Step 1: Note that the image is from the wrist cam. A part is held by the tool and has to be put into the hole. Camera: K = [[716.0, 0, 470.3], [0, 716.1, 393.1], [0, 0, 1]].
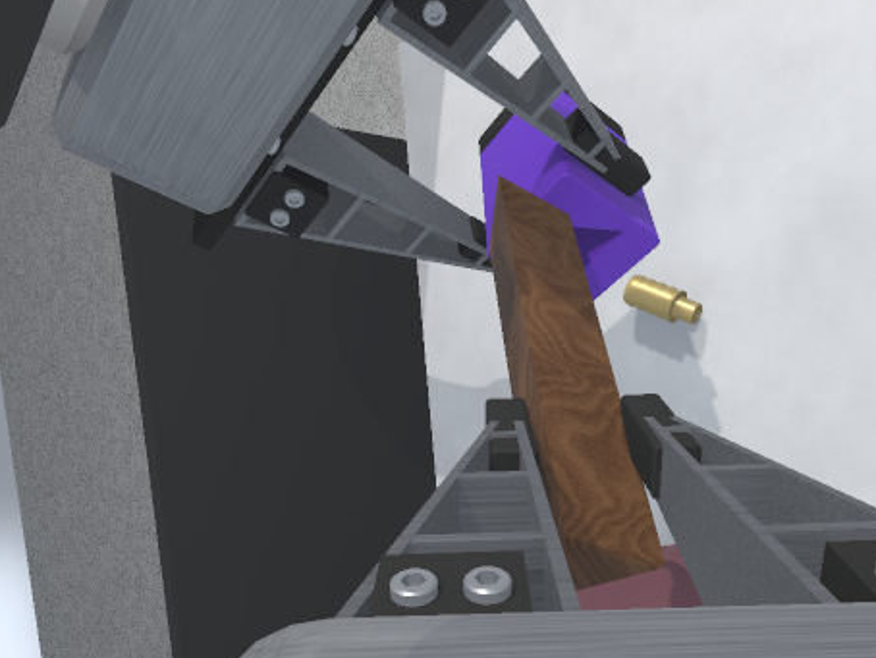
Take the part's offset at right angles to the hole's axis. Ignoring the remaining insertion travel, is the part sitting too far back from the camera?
No.
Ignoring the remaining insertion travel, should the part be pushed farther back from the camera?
Yes.
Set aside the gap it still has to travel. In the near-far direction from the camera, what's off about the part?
It's too near the camera.
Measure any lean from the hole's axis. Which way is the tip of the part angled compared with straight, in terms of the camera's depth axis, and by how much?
Toward the camera, 2.4°
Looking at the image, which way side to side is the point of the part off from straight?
Left
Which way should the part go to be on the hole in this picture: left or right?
right
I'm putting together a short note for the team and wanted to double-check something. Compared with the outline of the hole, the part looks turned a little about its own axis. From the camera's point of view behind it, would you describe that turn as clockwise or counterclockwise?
Clockwise
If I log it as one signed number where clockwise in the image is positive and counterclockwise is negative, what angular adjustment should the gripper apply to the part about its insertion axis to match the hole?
-26.7°
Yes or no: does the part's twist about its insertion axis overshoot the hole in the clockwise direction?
Yes
